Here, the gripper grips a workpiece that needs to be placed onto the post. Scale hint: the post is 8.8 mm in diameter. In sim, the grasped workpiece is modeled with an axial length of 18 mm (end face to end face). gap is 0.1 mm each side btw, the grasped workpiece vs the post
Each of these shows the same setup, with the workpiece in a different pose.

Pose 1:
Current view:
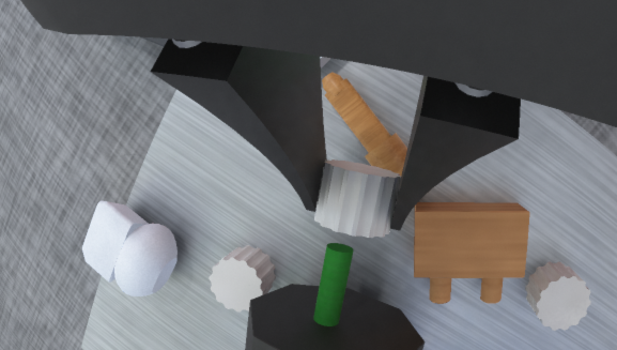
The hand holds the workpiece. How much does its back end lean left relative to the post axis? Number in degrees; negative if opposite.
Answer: 0.0
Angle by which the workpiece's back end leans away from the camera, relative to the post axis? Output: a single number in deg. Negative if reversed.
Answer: 0.0
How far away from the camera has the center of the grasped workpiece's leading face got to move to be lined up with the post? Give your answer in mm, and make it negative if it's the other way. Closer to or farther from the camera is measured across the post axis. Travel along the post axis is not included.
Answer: 0.9
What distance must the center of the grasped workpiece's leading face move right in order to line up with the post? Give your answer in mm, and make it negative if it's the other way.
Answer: -2.2
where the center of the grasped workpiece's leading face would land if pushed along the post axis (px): (346, 249)
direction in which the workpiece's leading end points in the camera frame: [-0.19, 0.96, 0.21]

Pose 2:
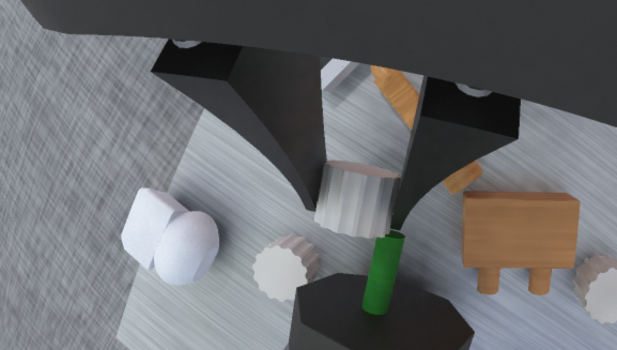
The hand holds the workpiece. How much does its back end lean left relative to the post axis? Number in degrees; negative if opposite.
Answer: 0.0
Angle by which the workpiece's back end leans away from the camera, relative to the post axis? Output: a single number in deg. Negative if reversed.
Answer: 0.0
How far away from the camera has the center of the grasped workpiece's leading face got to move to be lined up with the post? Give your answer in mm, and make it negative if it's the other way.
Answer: -0.1
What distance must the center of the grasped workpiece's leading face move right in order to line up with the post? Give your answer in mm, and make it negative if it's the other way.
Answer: 12.8
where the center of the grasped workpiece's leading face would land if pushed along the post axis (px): (351, 225)
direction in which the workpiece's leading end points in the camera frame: [-0.19, 0.96, 0.23]

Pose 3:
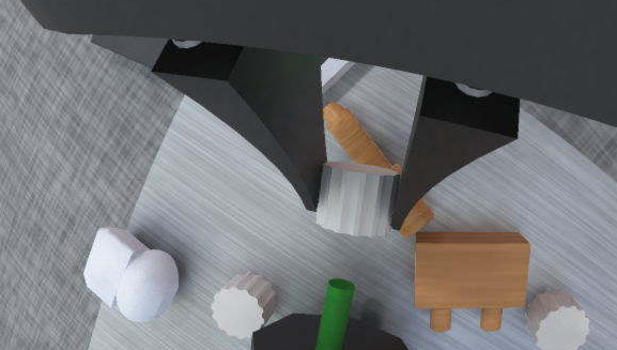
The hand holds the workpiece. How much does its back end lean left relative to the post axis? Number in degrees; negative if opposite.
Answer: 3.3
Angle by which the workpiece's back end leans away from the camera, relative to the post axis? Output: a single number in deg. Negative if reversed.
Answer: 0.2
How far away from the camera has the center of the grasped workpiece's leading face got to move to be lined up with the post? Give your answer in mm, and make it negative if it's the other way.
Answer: -2.0
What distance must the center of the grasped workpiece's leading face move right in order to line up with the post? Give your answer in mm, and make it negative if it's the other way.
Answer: 0.0
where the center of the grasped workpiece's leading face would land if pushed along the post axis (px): (342, 281)
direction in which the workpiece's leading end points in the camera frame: [-0.14, 0.97, 0.21]

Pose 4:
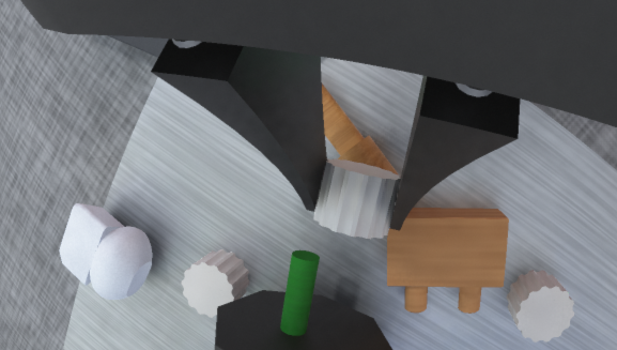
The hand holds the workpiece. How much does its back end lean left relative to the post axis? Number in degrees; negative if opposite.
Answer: -1.7
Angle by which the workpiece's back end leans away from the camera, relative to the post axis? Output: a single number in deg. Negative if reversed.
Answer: -0.8
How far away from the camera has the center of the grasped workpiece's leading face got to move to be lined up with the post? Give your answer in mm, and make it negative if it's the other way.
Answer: -4.8
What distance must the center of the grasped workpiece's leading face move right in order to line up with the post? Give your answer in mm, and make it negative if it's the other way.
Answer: -12.0
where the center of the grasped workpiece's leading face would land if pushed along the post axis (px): (343, 257)
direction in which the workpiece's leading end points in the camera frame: [-0.23, 0.95, 0.23]

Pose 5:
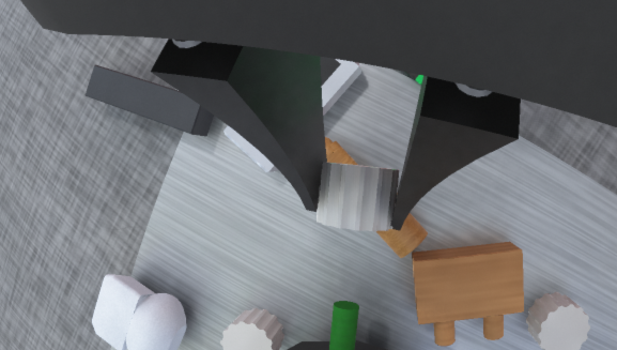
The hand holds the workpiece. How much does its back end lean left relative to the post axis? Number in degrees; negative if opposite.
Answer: 0.0
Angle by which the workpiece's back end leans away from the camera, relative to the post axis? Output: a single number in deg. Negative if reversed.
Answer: 0.0
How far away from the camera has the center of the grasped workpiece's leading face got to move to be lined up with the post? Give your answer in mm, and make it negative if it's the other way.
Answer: 4.8
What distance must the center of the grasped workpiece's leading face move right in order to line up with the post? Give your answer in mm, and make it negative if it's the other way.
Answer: 0.1
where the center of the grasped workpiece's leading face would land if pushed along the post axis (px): (345, 309)
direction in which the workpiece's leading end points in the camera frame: [-0.10, 0.99, 0.11]

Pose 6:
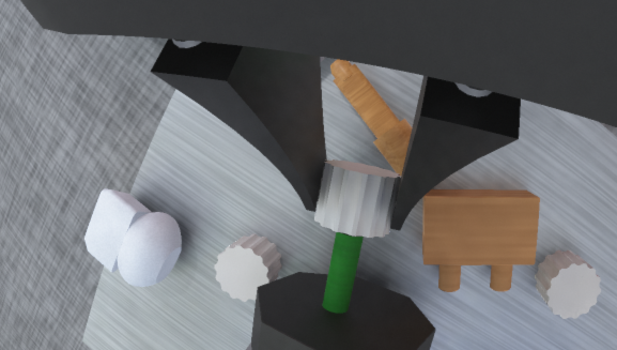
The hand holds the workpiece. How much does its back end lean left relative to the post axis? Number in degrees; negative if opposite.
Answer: 0.0
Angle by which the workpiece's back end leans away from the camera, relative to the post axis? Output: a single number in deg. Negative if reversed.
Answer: 0.0
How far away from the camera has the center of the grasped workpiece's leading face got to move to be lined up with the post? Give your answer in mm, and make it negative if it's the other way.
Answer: 0.0
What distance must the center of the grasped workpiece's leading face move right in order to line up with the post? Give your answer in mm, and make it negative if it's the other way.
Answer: 0.0
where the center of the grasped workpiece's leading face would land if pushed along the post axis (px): (350, 232)
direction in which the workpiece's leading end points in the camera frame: [-0.19, 0.96, 0.21]

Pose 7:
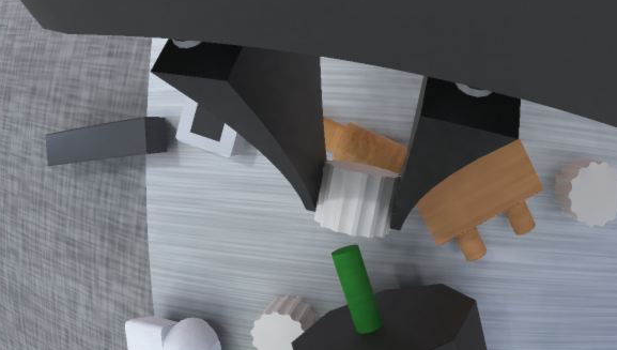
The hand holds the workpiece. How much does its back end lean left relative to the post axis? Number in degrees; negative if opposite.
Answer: -27.5
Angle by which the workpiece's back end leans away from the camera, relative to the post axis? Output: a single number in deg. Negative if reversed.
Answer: -7.9
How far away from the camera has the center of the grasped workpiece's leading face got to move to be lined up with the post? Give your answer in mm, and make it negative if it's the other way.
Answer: -4.9
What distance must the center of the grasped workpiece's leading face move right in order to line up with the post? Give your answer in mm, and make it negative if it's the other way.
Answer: -4.4
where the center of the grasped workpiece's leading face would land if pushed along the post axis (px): (357, 242)
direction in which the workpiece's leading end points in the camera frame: [-0.19, 0.96, 0.21]

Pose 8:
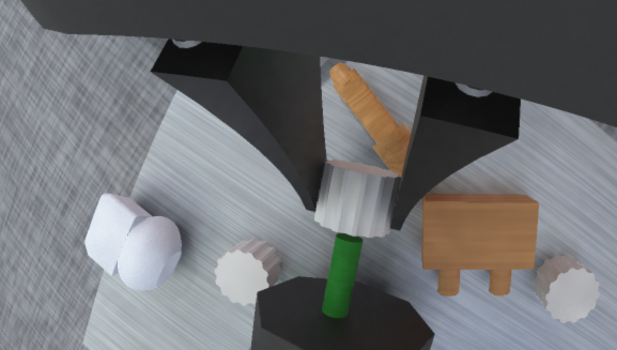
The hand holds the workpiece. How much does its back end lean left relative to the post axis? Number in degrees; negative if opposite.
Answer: 0.0
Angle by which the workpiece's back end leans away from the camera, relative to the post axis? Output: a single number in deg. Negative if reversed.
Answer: 0.0
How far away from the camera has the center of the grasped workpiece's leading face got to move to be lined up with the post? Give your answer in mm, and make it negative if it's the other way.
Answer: 0.0
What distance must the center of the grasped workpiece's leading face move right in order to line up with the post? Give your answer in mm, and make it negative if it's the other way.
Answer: 0.1
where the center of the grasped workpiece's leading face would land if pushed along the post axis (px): (349, 237)
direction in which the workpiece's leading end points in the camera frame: [-0.19, 0.96, 0.21]
